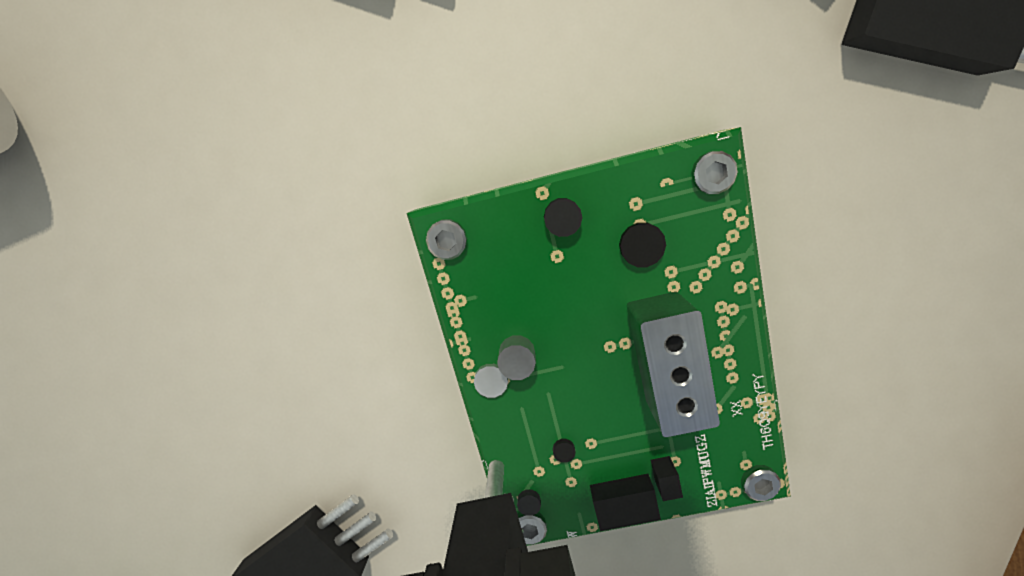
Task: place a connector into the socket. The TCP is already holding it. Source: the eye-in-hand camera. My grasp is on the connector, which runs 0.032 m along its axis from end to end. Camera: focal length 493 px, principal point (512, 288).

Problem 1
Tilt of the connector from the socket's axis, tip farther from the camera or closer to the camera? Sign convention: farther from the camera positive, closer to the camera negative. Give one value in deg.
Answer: 0
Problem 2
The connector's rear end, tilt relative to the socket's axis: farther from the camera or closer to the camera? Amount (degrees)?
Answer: 0°
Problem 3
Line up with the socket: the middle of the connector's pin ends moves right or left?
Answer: right
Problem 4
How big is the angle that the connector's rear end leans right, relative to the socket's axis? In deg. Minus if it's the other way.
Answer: 0
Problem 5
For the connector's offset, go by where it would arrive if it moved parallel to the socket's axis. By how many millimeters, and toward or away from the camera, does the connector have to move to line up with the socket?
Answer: 5.6 mm toward the camera.
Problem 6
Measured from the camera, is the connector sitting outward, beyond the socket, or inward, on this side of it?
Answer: Outward
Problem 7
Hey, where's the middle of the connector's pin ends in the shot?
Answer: (506, 500)
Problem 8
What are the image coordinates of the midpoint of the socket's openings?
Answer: (681, 376)
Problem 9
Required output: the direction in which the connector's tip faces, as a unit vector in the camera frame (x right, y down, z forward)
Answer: [0.03, -0.25, 0.97]
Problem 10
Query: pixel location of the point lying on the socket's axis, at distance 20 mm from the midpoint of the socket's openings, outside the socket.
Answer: (737, 455)
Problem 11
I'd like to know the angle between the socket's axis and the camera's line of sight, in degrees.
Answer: 29°
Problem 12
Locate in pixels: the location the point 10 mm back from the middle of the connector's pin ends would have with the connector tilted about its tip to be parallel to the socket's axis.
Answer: (502, 559)
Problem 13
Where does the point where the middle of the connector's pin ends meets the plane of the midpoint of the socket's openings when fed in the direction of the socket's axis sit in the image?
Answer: (509, 449)
